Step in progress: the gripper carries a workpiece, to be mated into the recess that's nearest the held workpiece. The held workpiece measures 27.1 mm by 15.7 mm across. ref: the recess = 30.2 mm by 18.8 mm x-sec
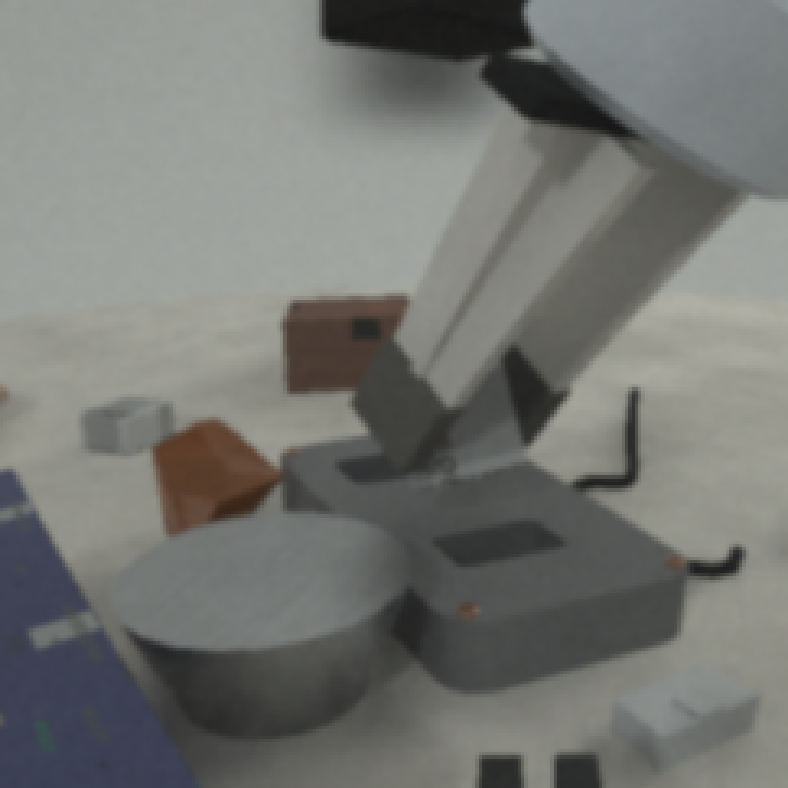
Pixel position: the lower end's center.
[471, 479]
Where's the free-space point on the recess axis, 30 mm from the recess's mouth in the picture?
[502, 426]
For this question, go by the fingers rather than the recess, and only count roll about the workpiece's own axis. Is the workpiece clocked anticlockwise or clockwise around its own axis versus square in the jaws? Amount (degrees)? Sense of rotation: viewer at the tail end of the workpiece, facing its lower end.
21° clockwise
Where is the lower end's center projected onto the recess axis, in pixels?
[500, 500]
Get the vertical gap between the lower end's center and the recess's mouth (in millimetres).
11
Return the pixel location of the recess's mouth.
[499, 542]
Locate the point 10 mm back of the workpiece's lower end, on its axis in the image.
[461, 442]
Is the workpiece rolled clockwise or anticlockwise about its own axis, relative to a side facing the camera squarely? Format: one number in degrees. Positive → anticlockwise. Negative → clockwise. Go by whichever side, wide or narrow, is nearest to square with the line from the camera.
23
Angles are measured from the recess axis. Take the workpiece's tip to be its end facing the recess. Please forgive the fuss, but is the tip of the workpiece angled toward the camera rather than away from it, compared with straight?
Yes
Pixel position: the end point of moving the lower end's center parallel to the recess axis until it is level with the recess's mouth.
[470, 519]
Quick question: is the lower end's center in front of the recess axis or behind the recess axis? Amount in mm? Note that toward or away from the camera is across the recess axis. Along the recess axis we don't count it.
14 mm behind
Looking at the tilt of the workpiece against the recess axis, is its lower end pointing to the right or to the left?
Right
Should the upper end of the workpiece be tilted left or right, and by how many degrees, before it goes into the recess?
Right, 15 degrees
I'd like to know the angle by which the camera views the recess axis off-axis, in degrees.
66
